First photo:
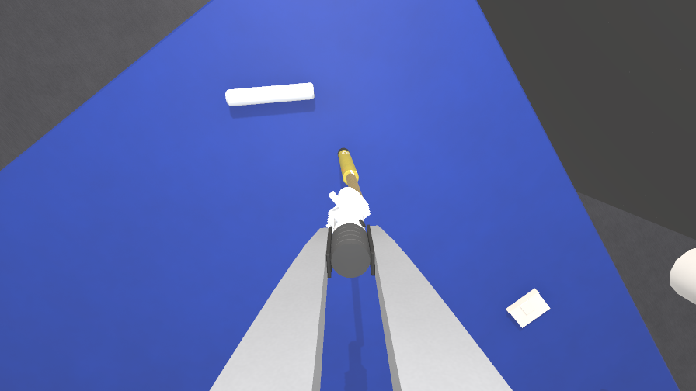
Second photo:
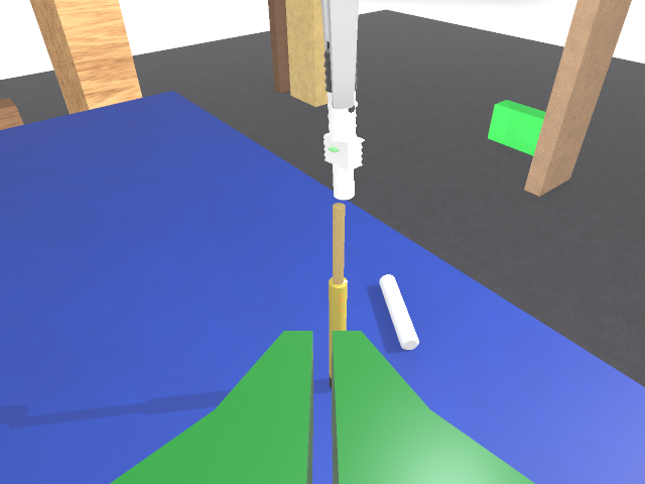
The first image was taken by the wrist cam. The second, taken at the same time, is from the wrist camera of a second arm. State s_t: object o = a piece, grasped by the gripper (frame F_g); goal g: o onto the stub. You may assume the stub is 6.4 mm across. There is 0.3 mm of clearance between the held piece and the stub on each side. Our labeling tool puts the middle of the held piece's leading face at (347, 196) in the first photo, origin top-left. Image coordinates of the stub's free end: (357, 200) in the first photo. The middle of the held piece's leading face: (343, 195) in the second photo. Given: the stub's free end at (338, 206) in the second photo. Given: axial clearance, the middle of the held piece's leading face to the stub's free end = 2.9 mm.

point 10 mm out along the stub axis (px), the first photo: (359, 205)
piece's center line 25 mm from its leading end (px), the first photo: (348, 213)
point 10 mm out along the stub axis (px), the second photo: (338, 188)
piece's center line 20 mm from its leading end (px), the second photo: (343, 159)
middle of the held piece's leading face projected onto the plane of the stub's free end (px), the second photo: (343, 200)
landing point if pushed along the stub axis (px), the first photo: (347, 194)
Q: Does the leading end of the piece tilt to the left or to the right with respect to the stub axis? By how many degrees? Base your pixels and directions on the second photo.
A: 2° right
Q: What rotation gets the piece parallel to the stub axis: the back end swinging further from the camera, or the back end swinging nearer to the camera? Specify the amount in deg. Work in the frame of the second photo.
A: 3° nearer
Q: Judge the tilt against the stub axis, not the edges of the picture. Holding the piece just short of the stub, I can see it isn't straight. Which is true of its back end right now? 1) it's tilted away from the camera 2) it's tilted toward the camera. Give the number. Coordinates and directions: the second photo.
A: 1
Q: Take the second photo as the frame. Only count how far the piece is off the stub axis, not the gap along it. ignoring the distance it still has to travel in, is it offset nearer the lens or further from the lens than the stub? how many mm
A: further from the lens, 5.7 mm
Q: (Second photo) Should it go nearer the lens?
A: Yes
